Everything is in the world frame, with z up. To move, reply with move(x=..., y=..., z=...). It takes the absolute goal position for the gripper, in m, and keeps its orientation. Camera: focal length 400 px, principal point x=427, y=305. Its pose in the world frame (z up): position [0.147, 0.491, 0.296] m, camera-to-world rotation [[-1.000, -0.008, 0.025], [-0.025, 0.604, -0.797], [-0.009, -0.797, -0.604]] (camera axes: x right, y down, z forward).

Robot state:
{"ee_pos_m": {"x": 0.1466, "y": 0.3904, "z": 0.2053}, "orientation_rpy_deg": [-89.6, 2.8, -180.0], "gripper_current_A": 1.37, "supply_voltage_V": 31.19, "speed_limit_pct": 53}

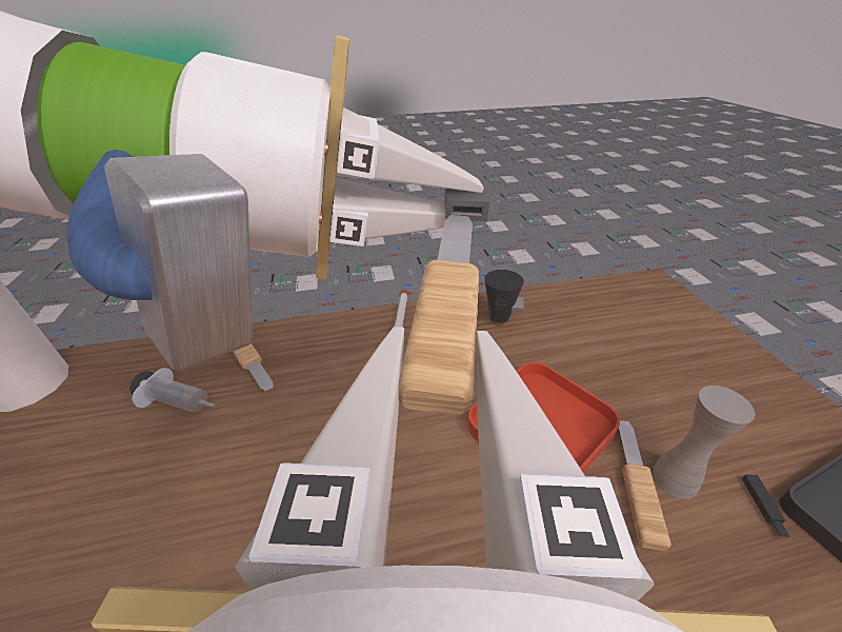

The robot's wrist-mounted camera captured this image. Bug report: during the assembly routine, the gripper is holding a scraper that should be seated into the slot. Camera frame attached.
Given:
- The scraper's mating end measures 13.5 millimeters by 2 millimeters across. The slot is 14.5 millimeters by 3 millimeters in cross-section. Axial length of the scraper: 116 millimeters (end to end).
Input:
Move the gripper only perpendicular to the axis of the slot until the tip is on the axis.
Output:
move(x=0.1425, y=0.3904, z=0.2064)
